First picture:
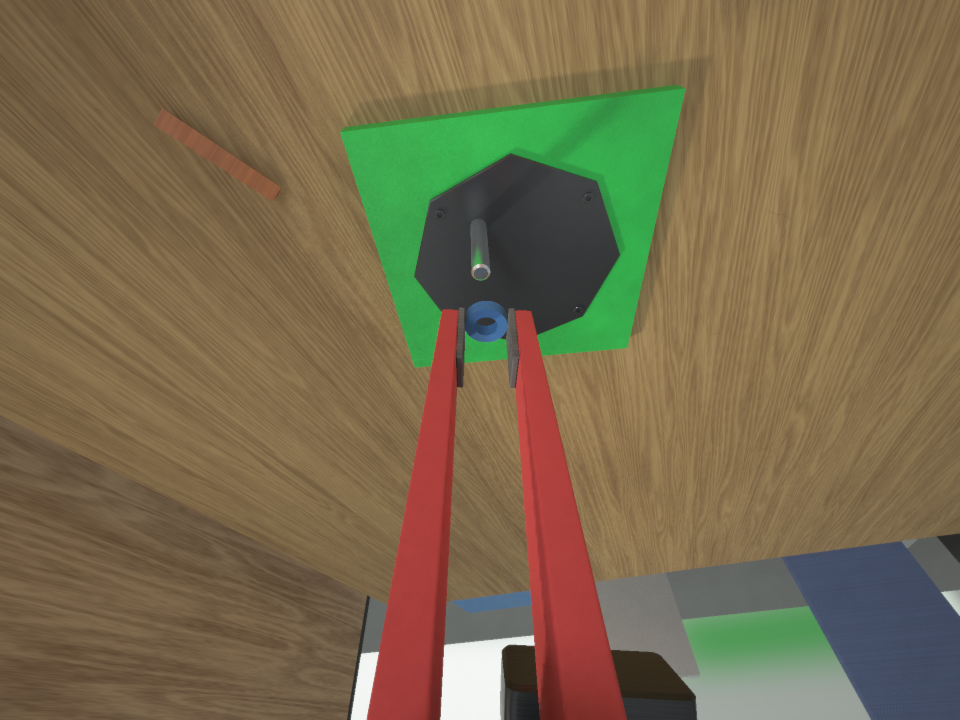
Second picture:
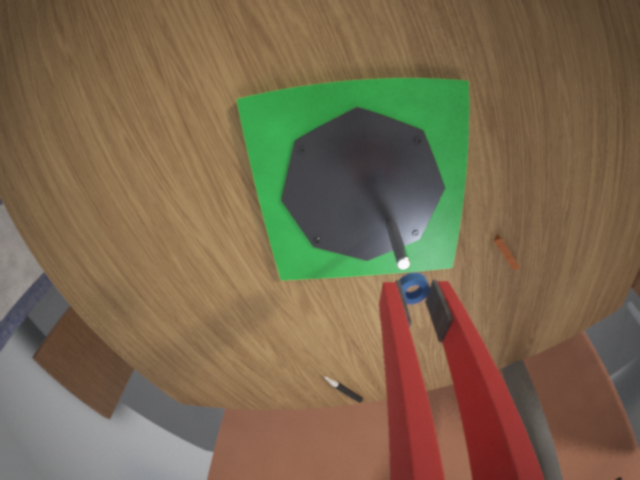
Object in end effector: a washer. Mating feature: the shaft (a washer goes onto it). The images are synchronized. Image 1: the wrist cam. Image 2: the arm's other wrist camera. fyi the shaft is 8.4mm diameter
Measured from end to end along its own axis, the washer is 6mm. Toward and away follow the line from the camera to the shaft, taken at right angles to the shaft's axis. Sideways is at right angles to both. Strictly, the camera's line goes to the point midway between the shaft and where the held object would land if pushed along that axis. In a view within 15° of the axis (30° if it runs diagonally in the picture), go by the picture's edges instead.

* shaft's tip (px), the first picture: (480, 273)
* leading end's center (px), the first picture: (486, 317)
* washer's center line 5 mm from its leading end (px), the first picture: (486, 325)
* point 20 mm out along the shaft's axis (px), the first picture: (482, 300)
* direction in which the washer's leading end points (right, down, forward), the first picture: [0.00, -0.71, 0.70]
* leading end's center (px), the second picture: (411, 284)
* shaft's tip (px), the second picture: (403, 264)
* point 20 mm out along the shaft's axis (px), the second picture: (410, 287)
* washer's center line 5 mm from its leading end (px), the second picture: (413, 291)
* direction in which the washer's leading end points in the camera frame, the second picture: [0.04, -0.53, 0.85]
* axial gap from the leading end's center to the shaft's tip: 24.2 mm
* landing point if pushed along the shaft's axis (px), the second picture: (402, 257)
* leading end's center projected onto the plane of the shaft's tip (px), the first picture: (484, 284)

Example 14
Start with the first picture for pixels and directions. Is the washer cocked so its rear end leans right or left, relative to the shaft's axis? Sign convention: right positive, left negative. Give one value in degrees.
-2

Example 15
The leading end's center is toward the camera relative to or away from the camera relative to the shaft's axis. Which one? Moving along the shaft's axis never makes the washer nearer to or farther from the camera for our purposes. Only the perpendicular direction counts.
away

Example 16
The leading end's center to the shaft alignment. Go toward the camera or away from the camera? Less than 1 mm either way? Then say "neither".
toward
